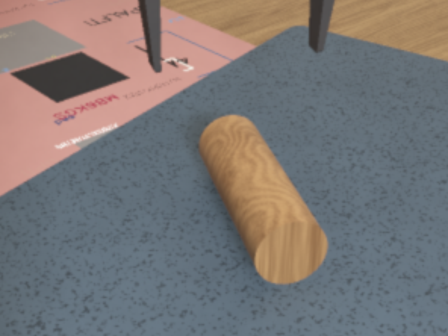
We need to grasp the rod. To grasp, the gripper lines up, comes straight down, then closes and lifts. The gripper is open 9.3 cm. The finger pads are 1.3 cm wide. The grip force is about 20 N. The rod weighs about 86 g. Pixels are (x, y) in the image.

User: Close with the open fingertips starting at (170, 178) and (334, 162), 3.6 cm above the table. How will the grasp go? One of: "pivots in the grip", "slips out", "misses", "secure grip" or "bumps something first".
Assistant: slips out
